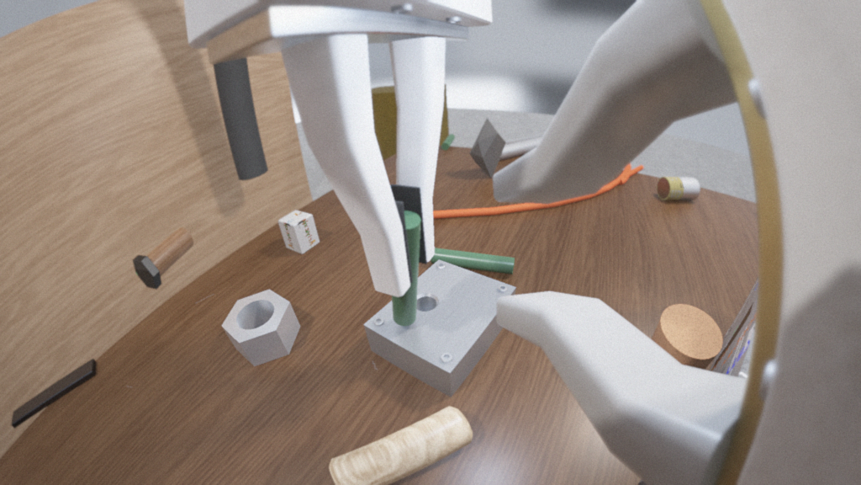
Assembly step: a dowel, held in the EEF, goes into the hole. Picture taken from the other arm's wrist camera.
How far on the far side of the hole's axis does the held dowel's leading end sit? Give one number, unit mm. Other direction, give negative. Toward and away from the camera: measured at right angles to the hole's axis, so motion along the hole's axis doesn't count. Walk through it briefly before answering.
Bottom at [404, 316], hole at [425, 302]
Gap along the axis ≈ 4.9 mm
Pushed straight in, it lands at [405, 323]
Its miss has a component of 18.9 px toward the camera
Scale that way ≈ 1.38 px/mm
Offset = 18.9 / 1.38 = 13.7 mm
Answer: -13.7

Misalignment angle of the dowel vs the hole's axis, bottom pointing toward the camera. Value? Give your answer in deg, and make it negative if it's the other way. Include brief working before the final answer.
If it were straight, the dowel would be seen about 45° from end-on
It's seen about 37° from end-on
Its tail end leans 45 - 37 = 8° toward the camera, so its bottom points away from the camera
Answer: -8

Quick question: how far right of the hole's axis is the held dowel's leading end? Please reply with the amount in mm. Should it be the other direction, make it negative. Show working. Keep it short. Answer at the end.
Bottom at [404, 316], hole at [425, 302]
Gap along the axis ≈ 4.9 mm
Pushed straight in, it lands at [405, 323]
Its miss has a component of 22.4 px left
Scale that way ≈ 1.99 px/mm
Offset = 22.4 / 1.99 = 11.3 mm
Answer: -11.3

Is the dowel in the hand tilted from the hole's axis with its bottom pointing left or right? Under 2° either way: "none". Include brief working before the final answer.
Bottom at [404, 316]
10 mm back along its center line: [404, 303]
If it were straight, that would be at [401, 301]
The difference has a component of 2.3 px right
At about 2.2 px/mm, that's 2.3 / 2.2 = 1.0 mm
Its tail end leans asin(1.0 / 10) = 6° that way, so its bottom points left
Answer: left
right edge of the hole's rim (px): [436, 300]
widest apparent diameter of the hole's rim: 22 px
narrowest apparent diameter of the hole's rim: 15 px
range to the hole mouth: 17.0 cm
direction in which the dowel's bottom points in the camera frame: [-0.06, 0.77, 0.64]
